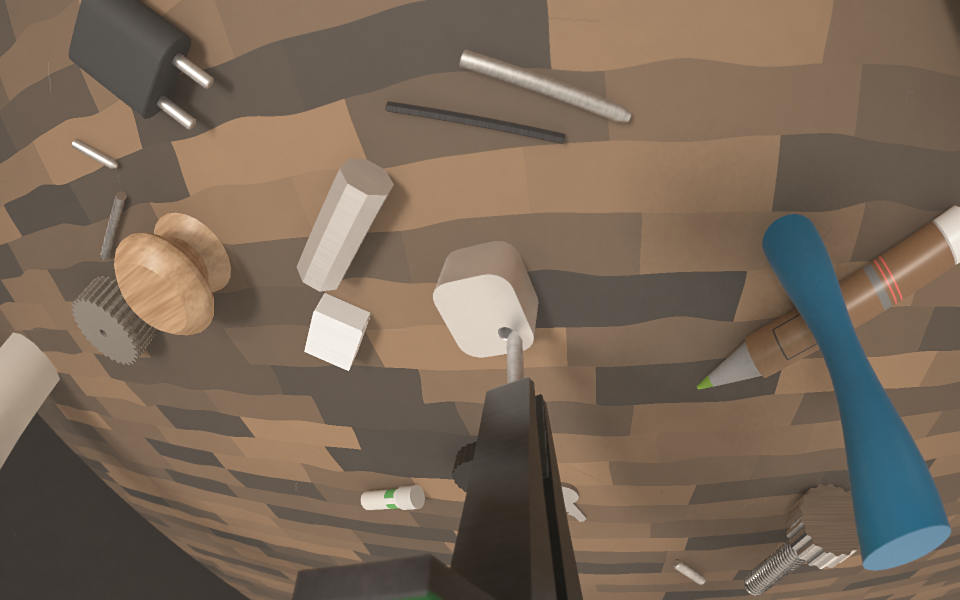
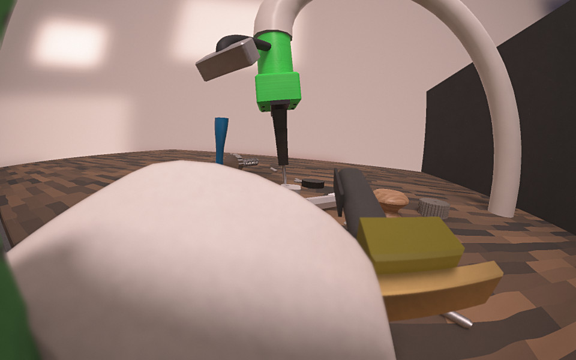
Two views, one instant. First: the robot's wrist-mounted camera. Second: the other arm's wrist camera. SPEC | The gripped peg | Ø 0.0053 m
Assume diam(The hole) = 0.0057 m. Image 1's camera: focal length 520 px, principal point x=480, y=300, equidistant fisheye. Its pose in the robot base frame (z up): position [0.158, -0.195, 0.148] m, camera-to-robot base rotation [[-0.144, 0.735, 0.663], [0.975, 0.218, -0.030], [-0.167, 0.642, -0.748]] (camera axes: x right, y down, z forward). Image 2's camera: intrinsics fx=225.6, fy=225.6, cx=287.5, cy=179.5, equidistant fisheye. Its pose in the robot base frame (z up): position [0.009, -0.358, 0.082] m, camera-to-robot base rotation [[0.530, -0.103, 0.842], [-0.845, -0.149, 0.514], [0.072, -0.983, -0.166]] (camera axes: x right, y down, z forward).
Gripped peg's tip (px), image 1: x=514, y=334
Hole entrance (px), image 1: x=505, y=333
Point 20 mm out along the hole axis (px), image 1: x=497, y=376
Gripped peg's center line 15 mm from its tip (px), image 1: x=515, y=365
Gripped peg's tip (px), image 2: x=285, y=183
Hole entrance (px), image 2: x=287, y=185
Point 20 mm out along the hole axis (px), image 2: x=288, y=171
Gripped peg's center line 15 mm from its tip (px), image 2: x=284, y=173
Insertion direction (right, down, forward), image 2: [-0.07, 0.98, 0.17]
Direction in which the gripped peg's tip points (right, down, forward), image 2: [0.08, 0.98, 0.16]
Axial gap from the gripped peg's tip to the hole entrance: 1.8 mm
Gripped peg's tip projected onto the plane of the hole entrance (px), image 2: x=285, y=185
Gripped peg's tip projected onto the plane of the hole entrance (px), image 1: x=514, y=331

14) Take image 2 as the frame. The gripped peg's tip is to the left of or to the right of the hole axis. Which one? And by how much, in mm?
Left, 3.5 mm

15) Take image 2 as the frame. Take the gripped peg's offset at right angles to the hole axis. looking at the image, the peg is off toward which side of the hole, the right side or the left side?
the left side

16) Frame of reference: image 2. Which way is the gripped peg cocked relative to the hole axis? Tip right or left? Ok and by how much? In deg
Right, 8.9°

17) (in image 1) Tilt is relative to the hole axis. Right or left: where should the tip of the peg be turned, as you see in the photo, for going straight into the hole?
right
